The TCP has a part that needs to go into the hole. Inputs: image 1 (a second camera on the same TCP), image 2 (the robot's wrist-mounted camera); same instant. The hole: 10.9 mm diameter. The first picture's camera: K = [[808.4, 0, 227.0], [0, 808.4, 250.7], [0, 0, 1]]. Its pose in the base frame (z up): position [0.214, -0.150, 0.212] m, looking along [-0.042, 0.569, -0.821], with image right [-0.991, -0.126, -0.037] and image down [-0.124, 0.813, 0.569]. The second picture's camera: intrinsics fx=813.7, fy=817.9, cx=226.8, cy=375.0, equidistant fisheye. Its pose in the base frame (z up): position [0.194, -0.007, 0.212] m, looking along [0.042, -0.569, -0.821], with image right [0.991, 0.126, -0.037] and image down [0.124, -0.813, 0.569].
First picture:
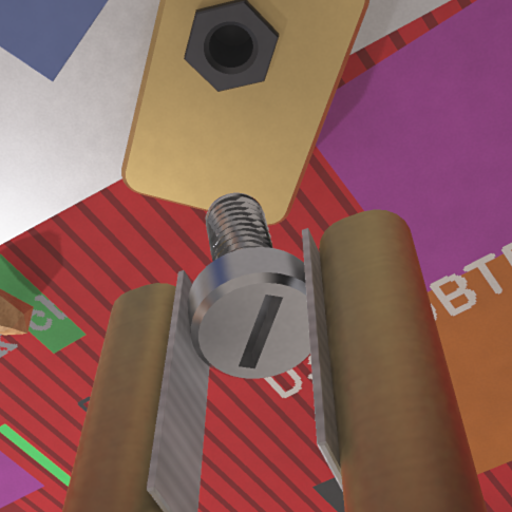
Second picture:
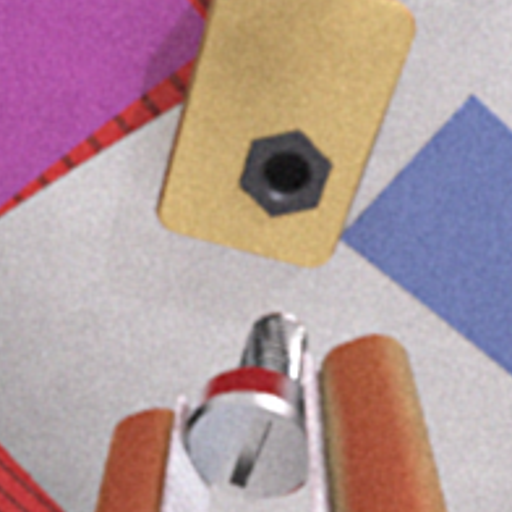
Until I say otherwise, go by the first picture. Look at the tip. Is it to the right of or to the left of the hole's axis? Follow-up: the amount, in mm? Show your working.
Tip at (234, 216), hole at (230, 48)
Gap along the axis ≈ 75.9 mm
Pushed straight in, it lands at (243, 50)
Its miss has a component of 13.0 px to the right
Scale that way ≈ 4.09 px/mm
Offset = 13.0 / 4.09 = 3.2 mm
Answer: 3.2 mm right
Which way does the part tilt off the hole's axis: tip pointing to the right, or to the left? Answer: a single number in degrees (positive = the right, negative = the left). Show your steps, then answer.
Tip at (234, 216)
30 mm back along its center line: (260, 332)
If it were straight, that would be at (228, 333)
The difference has a component of 31.9 px to the right
At about 7.3 px/mm, that's 31.9 / 7.3 = 4.4 mm
Its rear end leans asin(4.4 / 30) = 8° that way, so its tip points to the left
Answer: -8
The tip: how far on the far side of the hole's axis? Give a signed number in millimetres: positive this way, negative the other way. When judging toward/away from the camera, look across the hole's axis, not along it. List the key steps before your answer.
The first picture: tip at (234, 216), hole at (230, 48)
The second picture: tip at (278, 336), hole at (285, 176)
Let g be the gap along the axis, d the offset away from the first picture's camera, and s the offset to the right in the first picture
s ≈ 3.2 mm
In the first picture it looks 27.1 mm out along the axis: 0.35 g + 0.94 d - 0.02 s = 27.1
In the second picture it looks 26.1 mm out along the axis: 0.36 g - 0.92 d - 0.16 s = 26.1
Solving: g = 75.7 mm, d = 0.7 mm
Answer: 0.7
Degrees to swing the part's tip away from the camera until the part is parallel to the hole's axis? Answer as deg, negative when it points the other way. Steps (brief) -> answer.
Tip at (234, 216)
30 mm back along its center line: (260, 332)
If it were straight, that would be at (228, 333)
The difference has a component of 2.1 px nearer to the camera
At about 5.59 px/mm, that's 2.1 / 5.59 = 0.4 mm
Its rear end leans asin(0.4 / 30) = 1° that way, so its tip points further from the camera
Answer: -1
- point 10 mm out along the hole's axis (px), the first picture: (229, 63)
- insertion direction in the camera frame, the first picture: [0.04, -0.57, 0.82]
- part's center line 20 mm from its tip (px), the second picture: (260, 409)
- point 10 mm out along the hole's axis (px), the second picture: (286, 191)
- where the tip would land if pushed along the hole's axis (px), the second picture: (272, 173)
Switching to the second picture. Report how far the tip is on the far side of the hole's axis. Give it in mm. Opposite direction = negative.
-0.8
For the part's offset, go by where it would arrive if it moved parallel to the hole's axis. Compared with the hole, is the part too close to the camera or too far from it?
Too close
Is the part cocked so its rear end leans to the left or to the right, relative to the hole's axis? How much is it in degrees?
8° left
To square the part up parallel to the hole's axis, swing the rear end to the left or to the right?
right
